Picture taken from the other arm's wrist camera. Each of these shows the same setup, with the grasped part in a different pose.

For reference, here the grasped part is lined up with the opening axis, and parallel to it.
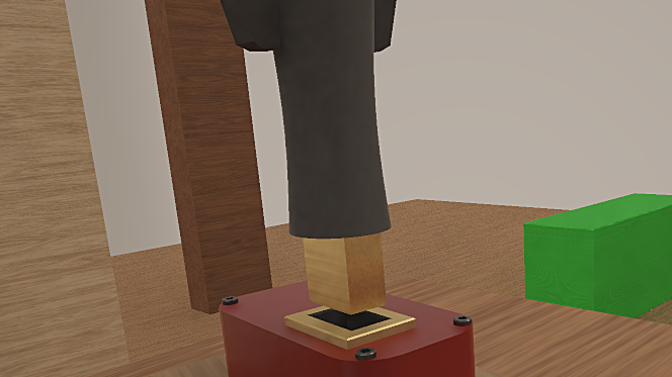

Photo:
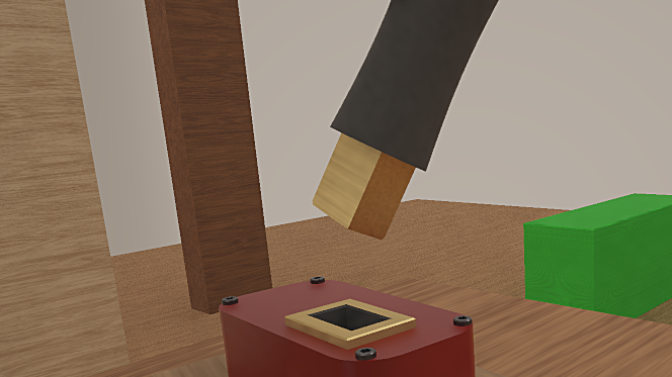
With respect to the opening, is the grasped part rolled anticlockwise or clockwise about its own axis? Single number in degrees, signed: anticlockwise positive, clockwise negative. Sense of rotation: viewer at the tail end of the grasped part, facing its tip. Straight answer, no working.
-3

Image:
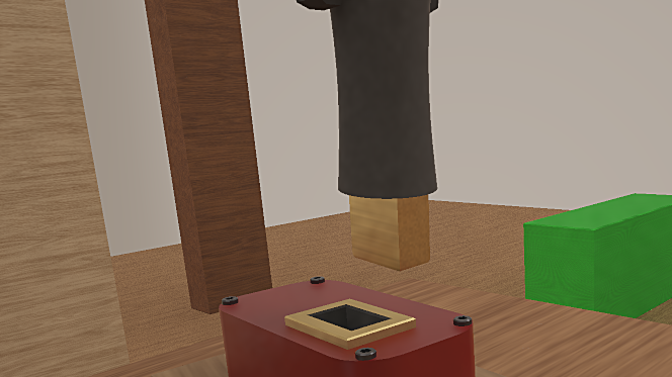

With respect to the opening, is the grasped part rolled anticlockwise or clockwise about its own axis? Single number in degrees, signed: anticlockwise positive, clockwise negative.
3

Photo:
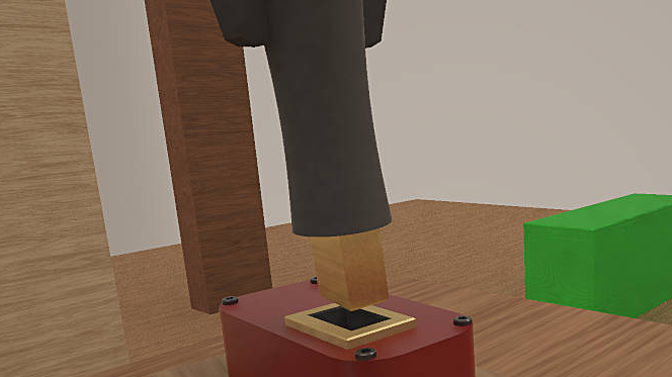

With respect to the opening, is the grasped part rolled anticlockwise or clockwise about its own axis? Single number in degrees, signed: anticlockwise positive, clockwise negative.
-9

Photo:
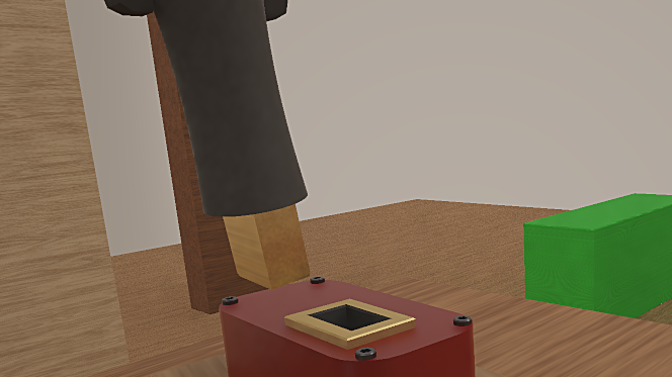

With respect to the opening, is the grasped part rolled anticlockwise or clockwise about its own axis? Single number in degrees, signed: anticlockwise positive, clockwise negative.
-2

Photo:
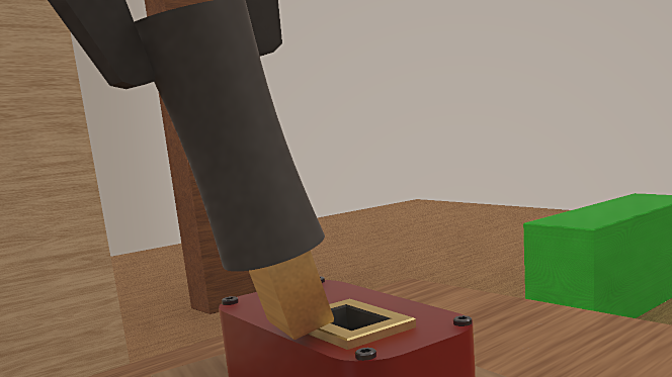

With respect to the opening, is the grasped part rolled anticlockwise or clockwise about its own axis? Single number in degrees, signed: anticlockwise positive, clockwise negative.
-10

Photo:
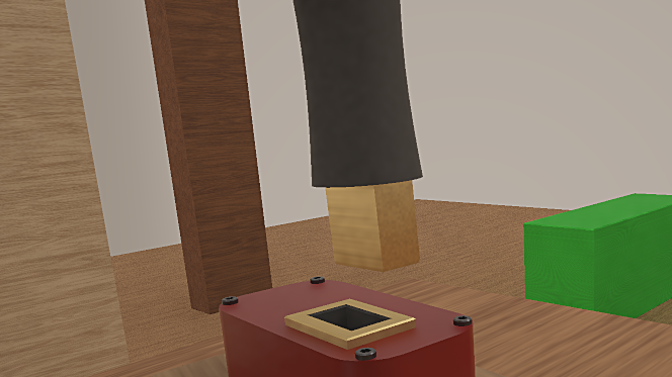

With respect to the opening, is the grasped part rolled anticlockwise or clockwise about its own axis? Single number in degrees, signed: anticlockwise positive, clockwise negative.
1

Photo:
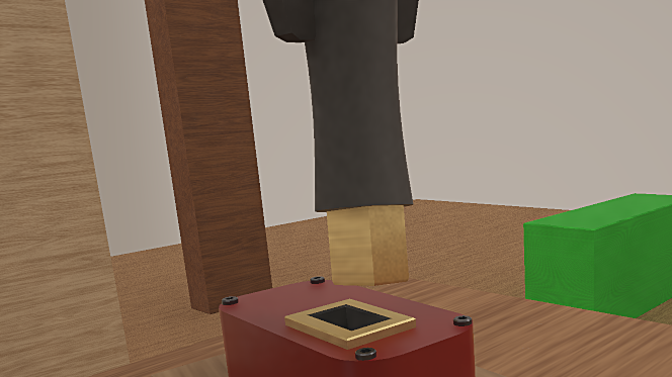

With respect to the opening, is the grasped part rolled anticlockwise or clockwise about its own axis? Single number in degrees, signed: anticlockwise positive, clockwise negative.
0
